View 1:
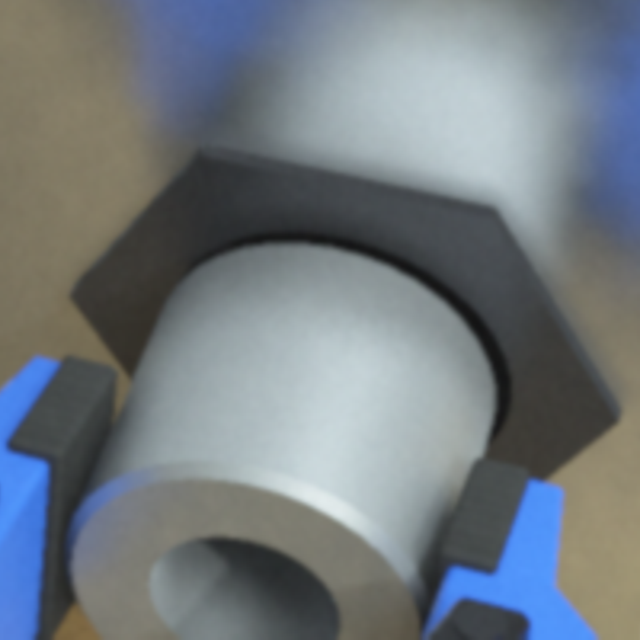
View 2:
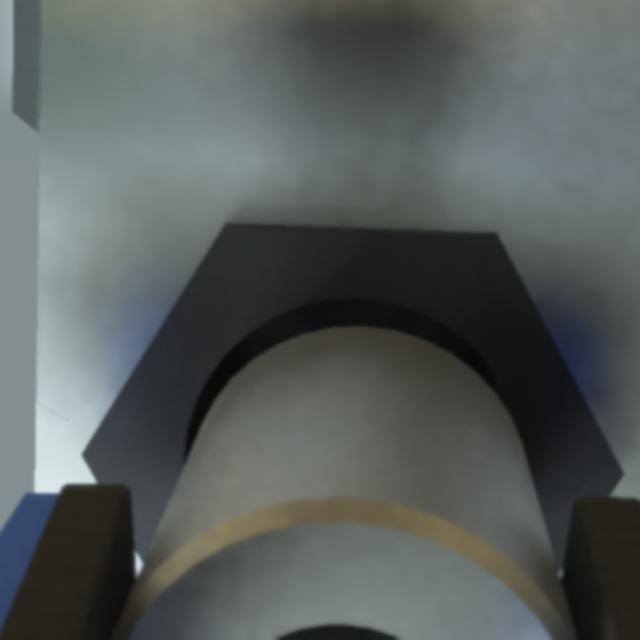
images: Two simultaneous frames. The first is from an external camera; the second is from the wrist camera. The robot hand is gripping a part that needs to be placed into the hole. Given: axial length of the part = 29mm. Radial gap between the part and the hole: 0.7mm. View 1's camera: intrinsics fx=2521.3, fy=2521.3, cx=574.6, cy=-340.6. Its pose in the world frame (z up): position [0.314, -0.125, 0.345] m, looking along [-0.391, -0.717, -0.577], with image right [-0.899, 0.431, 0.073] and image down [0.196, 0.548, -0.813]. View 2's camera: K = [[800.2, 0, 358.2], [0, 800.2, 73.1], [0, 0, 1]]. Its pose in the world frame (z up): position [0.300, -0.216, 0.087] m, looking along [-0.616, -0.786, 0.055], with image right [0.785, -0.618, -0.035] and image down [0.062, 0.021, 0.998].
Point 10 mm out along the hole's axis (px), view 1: (310, 436)
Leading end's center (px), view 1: (324, 373)
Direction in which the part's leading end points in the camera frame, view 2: [0.04, -0.11, 0.99]
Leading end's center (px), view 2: (358, 487)
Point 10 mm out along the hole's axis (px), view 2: (351, 520)
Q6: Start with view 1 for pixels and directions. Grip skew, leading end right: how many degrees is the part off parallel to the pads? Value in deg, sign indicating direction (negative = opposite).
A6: -3
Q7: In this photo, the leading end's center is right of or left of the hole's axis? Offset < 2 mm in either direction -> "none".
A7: none
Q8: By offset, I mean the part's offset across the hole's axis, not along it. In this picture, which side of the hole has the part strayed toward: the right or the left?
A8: It has strayed toward the left.
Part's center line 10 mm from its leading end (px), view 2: (354, 555)
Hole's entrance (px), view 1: (339, 358)
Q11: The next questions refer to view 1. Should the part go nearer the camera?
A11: No
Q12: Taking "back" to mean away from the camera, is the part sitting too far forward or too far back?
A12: too far forward
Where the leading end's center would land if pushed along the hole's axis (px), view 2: (358, 472)
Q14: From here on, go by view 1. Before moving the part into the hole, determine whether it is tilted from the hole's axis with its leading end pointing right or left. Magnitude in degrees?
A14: 1° left
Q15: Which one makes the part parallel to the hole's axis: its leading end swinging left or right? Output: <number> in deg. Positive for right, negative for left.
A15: 1
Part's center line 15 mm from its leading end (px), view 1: (284, 489)
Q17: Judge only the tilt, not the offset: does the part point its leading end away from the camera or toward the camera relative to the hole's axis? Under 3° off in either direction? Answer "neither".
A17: Away
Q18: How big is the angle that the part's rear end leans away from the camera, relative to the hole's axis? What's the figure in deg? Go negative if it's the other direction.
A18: -4
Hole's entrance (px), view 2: (352, 464)
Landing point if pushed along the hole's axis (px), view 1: (333, 351)
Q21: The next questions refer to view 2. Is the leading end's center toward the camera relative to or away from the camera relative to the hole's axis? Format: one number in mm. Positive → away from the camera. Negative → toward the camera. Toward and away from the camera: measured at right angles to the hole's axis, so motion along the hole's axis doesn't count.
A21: 0.9
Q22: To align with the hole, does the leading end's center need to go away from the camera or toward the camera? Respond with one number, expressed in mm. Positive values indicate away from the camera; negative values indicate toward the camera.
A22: -0.9
